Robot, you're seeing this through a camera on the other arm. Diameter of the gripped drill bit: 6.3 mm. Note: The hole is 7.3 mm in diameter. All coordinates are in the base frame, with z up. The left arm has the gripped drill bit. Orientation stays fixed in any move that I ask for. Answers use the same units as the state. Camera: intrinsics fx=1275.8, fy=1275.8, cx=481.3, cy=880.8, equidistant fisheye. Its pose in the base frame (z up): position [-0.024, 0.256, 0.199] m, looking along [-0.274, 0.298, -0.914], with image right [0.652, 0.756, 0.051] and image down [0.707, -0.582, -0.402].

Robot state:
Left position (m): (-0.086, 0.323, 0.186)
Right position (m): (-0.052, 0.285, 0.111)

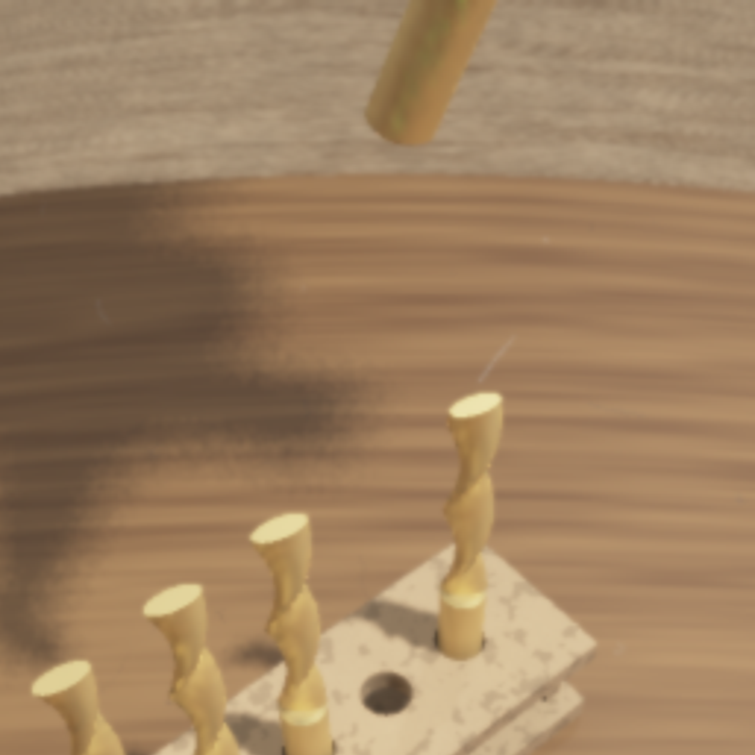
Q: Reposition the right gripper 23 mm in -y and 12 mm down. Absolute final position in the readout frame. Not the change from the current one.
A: (-0.052, 0.262, 0.099)
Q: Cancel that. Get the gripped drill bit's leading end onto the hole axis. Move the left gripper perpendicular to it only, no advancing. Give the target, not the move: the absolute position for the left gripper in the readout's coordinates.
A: (-0.085, 0.320, 0.186)
